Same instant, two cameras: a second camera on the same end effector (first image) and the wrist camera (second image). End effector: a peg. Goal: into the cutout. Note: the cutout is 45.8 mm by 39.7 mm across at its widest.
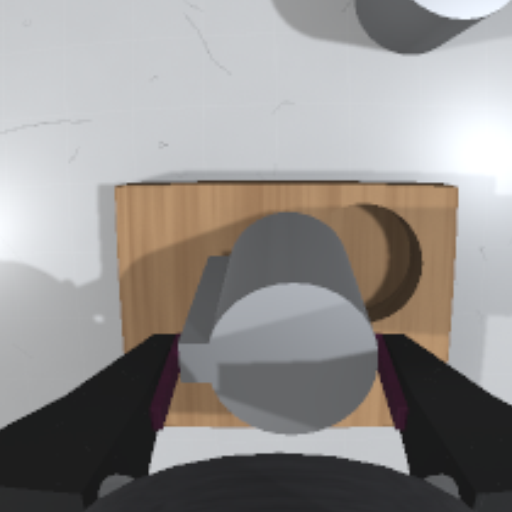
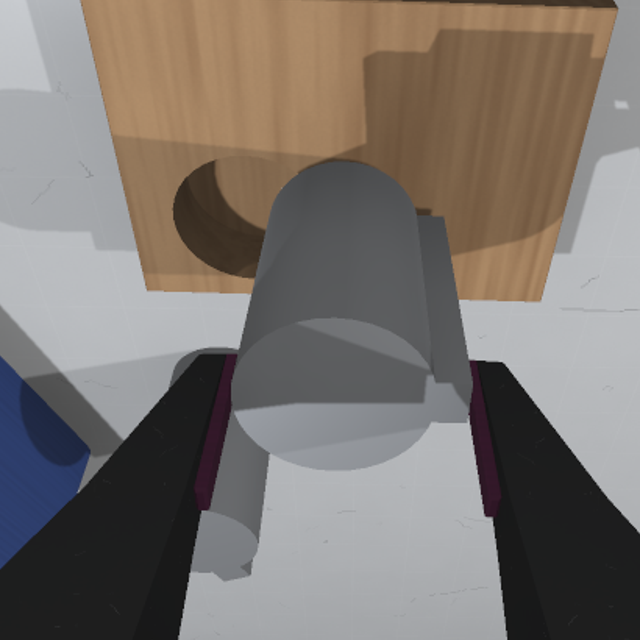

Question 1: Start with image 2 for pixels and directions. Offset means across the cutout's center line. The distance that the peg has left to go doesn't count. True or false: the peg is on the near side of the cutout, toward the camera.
True

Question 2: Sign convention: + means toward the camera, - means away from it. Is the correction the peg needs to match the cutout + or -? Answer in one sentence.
The correction is -.

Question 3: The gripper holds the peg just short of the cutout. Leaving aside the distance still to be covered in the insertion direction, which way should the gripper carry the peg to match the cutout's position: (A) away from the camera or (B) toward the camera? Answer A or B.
A

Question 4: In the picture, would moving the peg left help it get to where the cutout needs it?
Yes

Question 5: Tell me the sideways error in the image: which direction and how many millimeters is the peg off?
Right, 23.8 mm

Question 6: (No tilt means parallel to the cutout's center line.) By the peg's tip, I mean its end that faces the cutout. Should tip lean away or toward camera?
toward

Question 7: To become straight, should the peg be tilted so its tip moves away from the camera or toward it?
It should be tilted so its tip moves toward the camera.

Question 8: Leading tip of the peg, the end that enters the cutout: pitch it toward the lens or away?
Toward the lens
